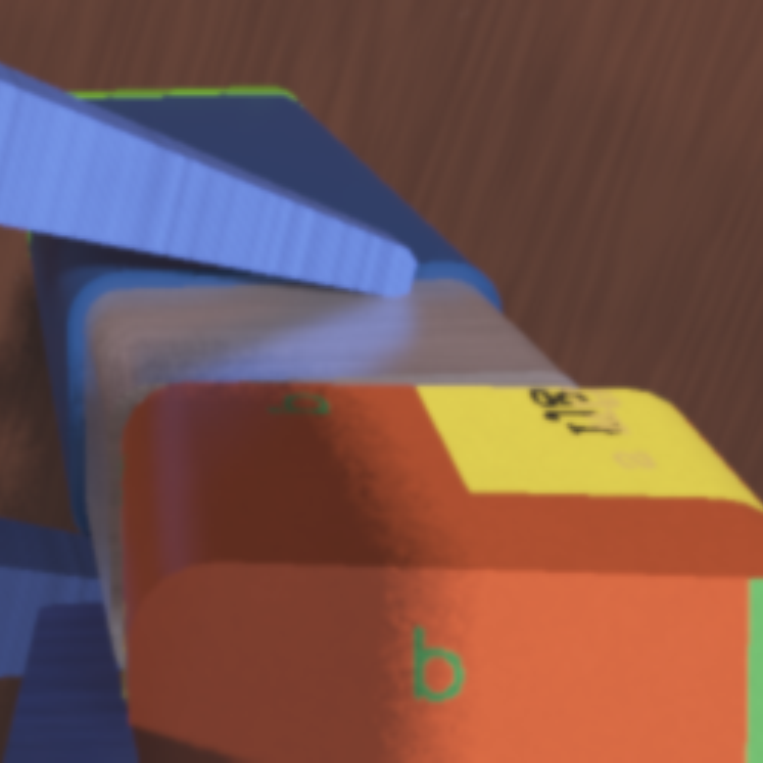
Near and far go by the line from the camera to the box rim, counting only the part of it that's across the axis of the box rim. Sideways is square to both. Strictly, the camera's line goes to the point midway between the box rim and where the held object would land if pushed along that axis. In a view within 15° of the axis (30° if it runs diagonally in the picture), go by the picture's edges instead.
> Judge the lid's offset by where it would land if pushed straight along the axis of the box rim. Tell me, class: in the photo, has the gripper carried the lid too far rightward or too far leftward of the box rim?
It has carried it too far rightward.
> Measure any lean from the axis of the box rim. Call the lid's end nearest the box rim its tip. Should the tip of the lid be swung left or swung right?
It should be swung left.
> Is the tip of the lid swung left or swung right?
It's swung right.
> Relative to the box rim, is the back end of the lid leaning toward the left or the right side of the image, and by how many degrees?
Toward the left side, 6 degrees
